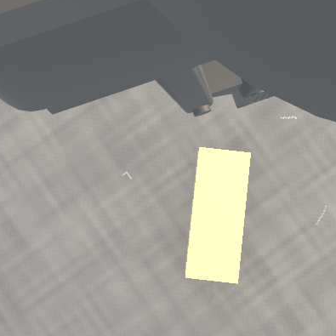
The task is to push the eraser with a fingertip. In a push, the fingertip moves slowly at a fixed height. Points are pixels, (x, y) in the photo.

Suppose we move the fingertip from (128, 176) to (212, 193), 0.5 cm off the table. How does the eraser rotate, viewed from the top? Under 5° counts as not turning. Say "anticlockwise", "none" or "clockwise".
clockwise
